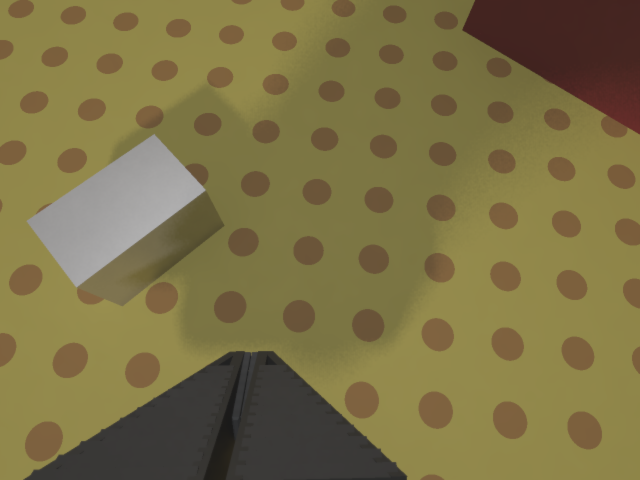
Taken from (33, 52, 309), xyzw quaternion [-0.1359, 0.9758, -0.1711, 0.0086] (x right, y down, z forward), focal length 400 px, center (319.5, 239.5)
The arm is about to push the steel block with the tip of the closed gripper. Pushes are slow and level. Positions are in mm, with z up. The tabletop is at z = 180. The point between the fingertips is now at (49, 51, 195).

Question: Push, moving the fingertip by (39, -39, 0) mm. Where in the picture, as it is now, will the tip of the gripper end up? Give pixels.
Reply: (174, 201)

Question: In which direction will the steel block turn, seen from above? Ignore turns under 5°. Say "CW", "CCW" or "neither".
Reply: CCW

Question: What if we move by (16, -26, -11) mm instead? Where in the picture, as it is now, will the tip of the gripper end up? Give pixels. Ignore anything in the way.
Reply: (235, 268)

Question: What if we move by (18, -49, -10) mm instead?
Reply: (251, 202)
